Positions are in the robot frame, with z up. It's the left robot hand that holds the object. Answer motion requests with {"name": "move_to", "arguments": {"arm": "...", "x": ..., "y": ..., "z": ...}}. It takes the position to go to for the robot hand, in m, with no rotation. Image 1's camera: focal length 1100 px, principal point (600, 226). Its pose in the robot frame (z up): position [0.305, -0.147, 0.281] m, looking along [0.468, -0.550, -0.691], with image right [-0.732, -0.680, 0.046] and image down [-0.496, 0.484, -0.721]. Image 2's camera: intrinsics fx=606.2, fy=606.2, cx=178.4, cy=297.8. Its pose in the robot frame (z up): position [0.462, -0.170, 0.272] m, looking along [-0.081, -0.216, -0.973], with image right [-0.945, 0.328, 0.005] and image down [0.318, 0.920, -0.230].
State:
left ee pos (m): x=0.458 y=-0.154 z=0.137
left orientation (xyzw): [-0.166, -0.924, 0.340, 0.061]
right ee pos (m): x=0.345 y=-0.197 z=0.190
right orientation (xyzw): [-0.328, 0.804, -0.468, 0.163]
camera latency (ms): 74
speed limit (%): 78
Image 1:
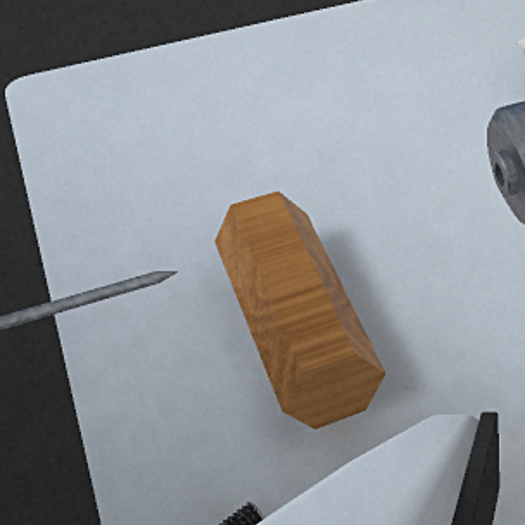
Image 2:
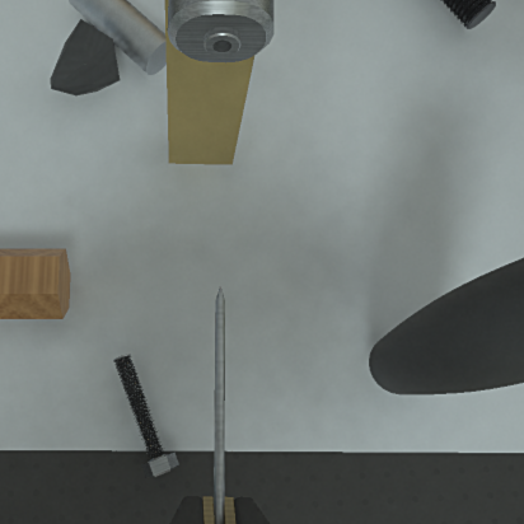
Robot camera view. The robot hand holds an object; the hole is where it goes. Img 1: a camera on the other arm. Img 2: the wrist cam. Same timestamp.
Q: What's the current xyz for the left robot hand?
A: x=0.458 y=-0.154 z=0.137
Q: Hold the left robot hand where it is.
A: {"name": "move_to", "arguments": {"arm": "left", "x": 0.458, "y": -0.154, "z": 0.137}}
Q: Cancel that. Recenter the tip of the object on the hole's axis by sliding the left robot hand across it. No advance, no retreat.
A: {"name": "move_to", "arguments": {"arm": "left", "x": 0.458, "y": -0.154, "z": 0.138}}
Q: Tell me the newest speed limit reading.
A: 78%
